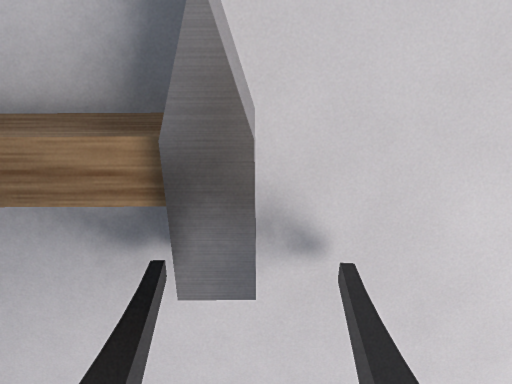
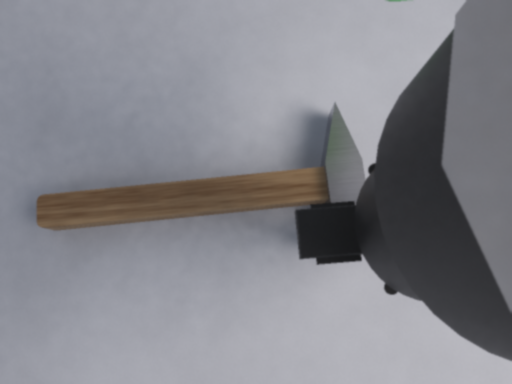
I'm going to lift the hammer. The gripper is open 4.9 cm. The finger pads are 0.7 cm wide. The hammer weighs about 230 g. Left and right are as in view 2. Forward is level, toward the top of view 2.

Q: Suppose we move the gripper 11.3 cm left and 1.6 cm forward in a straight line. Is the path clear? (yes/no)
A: no
